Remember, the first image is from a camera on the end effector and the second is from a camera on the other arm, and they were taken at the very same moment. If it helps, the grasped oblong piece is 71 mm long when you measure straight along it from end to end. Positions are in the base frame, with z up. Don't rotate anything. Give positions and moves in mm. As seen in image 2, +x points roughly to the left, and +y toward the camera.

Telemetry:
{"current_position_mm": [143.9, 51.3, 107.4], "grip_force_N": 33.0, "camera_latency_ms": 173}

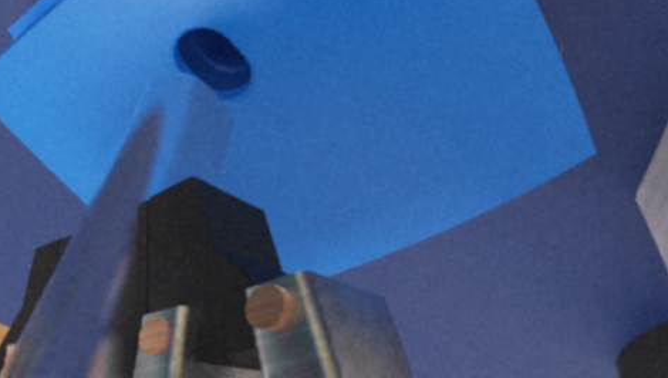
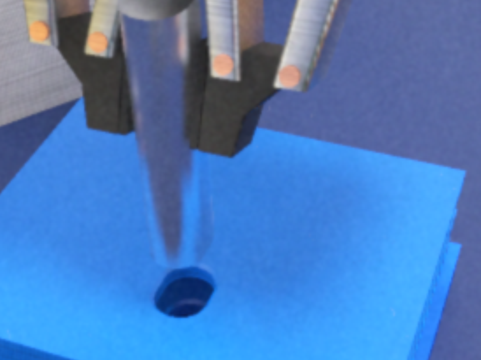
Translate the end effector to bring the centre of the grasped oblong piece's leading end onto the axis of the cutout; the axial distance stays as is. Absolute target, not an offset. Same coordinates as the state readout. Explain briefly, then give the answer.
Now at [143.9, 51.3, 107.4]
Move by [0.1, -1.2, 0.0]
x: 143.9 + 0.1 = 144.0
y: 51.3 - 1.2 = 50.1
z: 107.4 + 0.0 = 107.4
Answer: [144.0, 50.1, 107.4]
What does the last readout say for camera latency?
173 ms
